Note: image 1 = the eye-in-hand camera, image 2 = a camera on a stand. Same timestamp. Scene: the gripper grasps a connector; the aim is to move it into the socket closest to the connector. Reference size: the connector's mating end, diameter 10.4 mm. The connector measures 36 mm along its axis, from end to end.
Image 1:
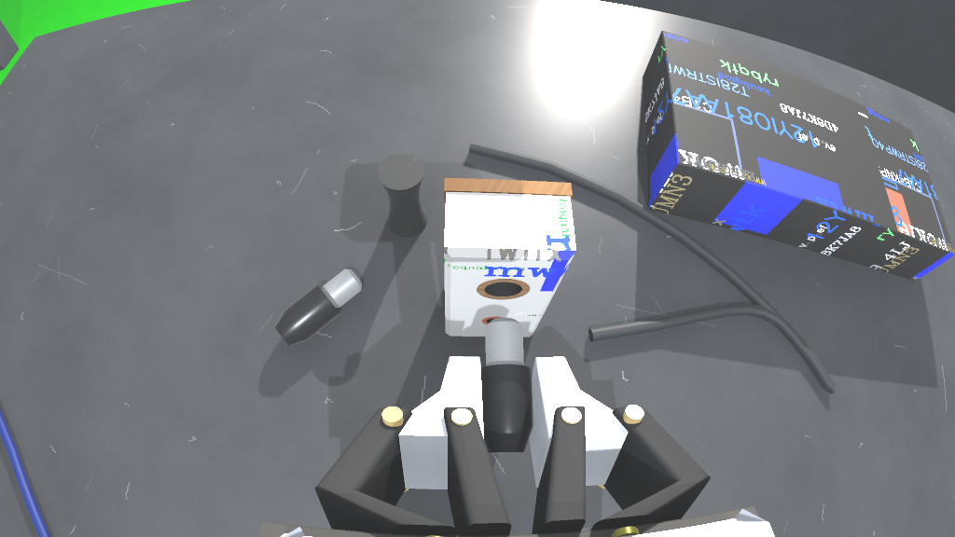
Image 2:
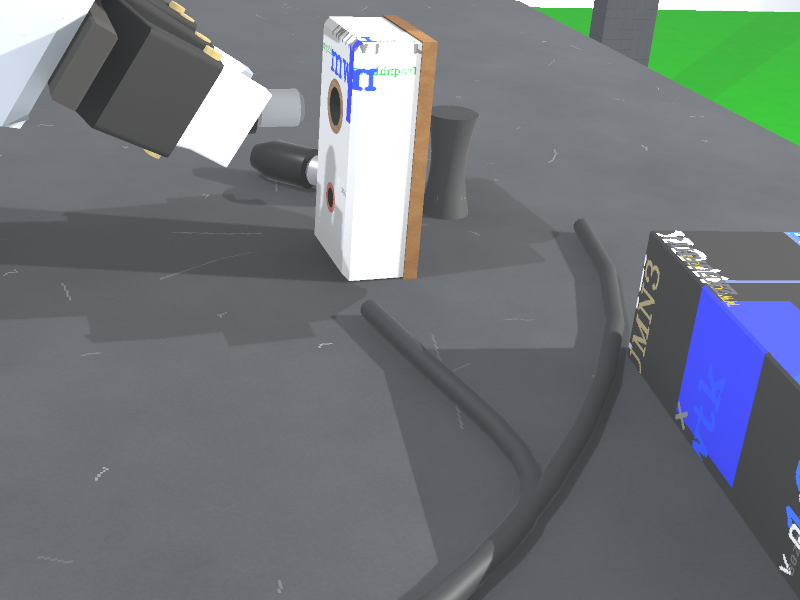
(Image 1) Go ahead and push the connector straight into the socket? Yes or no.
Yes. It's lined up and straight, so slide it straight in.
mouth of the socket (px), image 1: (503, 289)
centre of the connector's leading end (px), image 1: (503, 321)
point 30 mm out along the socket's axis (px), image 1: (505, 392)
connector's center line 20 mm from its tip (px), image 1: (505, 392)
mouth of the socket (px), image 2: (335, 106)
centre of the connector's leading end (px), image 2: (301, 107)
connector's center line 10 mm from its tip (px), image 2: (266, 108)
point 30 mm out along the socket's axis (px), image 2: (230, 108)
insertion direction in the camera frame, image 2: [0.94, -0.08, 0.33]
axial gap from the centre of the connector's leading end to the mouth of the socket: 9.8 mm
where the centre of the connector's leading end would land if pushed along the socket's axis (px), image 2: (335, 106)
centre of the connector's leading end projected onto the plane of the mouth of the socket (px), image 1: (503, 289)
